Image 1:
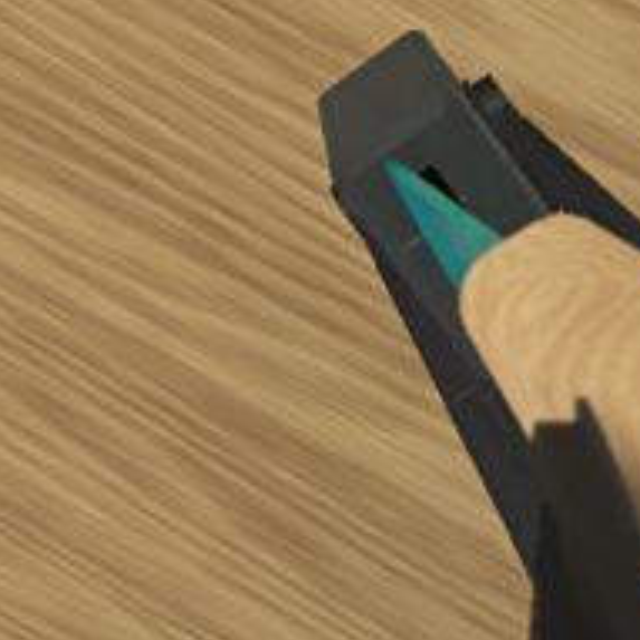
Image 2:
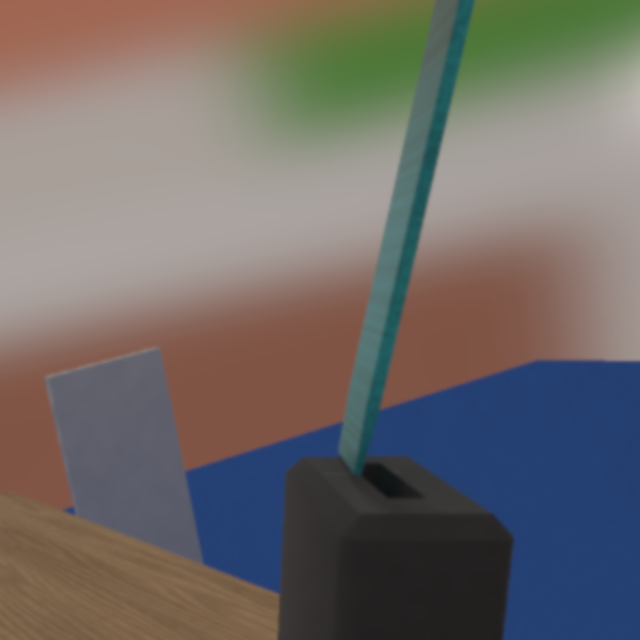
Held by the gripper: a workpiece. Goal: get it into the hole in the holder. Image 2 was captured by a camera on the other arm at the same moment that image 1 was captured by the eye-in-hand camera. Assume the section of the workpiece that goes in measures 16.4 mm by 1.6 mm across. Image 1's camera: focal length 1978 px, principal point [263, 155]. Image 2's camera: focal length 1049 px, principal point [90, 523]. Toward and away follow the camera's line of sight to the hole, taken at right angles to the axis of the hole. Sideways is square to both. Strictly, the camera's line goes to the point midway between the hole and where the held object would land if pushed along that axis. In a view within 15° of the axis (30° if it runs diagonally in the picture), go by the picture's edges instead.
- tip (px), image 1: [419, 219]
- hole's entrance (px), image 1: [463, 236]
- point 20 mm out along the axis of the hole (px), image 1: [485, 289]
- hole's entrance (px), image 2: [383, 479]
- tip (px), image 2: [348, 462]
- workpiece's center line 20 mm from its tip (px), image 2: [386, 297]
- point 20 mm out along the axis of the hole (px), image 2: [396, 305]
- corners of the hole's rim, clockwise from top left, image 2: [346, 462], [380, 462], [427, 498], [387, 498]
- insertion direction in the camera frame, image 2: [0.00, 0.97, 0.26]
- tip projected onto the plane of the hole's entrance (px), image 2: [348, 470]
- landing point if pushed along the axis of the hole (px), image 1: [418, 216]
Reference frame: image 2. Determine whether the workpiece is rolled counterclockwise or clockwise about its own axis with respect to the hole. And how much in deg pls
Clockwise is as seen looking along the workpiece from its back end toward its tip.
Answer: clockwise, 6.8 degrees
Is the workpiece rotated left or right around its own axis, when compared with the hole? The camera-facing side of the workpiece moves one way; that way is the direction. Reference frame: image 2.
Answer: left
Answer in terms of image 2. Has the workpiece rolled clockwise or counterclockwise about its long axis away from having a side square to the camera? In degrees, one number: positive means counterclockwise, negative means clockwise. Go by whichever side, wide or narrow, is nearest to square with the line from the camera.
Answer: 8.9
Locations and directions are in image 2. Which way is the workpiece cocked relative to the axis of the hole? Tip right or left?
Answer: left
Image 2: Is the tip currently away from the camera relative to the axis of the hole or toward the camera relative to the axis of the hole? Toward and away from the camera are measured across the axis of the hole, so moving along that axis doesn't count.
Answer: away
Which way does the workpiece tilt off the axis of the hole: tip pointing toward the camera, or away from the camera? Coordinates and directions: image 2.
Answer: toward
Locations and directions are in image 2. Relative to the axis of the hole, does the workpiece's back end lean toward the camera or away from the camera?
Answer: away
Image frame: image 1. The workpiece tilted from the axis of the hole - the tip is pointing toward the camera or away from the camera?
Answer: away
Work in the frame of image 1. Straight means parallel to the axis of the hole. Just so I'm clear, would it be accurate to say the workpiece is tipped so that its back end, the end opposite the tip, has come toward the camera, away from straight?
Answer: Yes
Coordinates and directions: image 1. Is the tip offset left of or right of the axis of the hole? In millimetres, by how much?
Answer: left, 4 mm
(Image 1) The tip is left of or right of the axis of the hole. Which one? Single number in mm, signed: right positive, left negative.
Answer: -4
